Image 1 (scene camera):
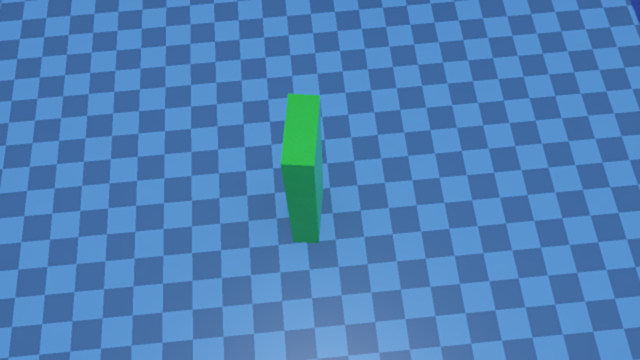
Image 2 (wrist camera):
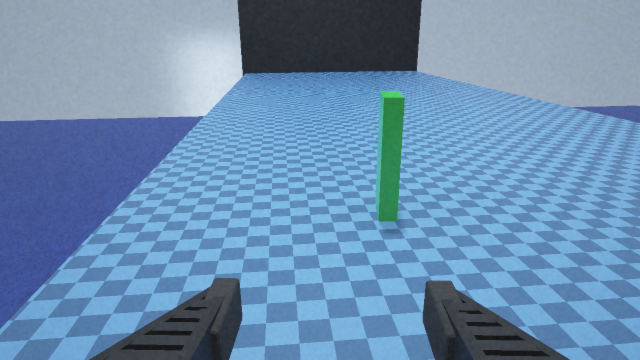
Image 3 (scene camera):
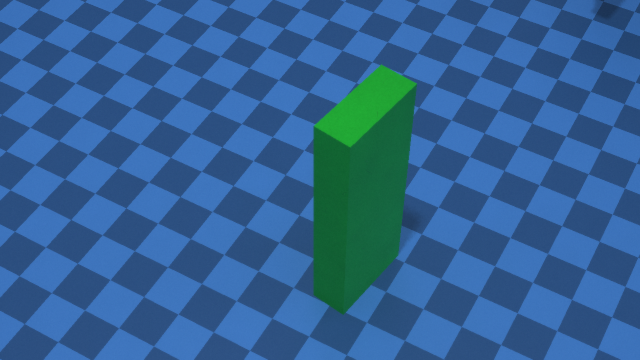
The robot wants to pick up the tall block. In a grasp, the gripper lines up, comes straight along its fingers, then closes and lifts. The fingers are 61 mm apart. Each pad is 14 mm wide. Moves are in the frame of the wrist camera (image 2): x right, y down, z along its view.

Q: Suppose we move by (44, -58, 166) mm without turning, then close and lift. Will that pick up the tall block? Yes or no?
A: Yes
